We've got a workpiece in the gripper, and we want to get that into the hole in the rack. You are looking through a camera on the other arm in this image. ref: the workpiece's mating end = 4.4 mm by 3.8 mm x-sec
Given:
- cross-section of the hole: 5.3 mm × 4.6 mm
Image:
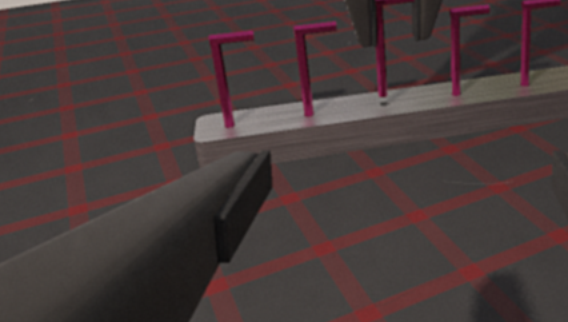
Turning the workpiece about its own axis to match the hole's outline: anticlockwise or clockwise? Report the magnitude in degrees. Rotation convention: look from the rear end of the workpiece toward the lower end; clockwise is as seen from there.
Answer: Hard to tell from this view: somewhere between 41° clockwise and 24° anticlockwise. I'd look again from closer, or from another side.
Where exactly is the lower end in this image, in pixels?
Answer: [383, 96]
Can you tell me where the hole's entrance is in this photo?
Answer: [384, 104]
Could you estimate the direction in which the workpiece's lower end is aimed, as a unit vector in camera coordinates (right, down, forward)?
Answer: [0.03, 0.91, 0.42]
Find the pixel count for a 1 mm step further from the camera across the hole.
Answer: 0.9
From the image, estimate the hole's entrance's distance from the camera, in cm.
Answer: 30.4 cm
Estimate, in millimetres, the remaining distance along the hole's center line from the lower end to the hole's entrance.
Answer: 5 mm
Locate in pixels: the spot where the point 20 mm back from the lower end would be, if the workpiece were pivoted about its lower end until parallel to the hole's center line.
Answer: [380, 55]
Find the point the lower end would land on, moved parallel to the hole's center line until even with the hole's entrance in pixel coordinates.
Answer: [383, 104]
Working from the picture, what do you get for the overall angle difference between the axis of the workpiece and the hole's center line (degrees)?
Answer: 1
